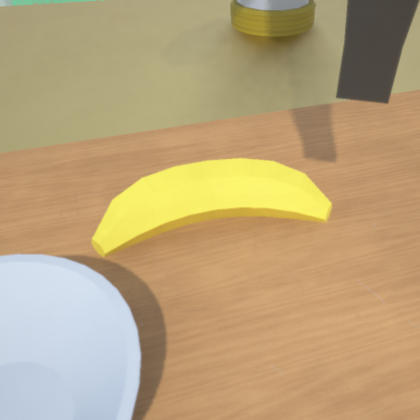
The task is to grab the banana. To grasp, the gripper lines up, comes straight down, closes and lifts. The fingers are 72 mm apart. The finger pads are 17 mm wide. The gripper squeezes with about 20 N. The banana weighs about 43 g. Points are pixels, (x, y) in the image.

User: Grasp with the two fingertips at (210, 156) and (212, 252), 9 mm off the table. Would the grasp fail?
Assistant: No
